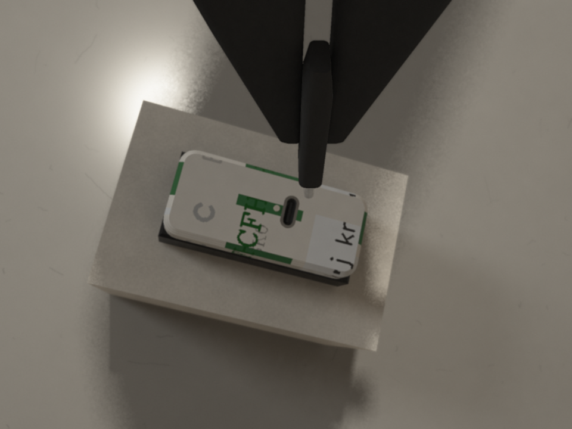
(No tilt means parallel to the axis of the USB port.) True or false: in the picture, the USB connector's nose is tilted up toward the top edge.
False

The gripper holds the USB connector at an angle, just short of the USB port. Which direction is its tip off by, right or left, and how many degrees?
Right, 10 degrees

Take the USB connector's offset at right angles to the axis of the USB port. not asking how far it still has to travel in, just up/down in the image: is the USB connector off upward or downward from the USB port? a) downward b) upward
a

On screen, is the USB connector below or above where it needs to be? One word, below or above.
below

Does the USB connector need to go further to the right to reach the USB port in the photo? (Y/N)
Y

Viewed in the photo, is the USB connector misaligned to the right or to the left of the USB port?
Left

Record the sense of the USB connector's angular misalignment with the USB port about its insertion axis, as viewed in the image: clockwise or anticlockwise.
anticlockwise

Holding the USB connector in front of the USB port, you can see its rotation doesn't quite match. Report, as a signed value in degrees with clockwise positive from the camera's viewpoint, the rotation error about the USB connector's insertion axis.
-11 degrees
